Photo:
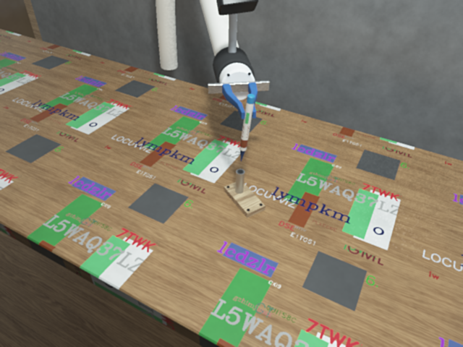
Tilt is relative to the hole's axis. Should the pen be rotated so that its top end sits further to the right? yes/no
no
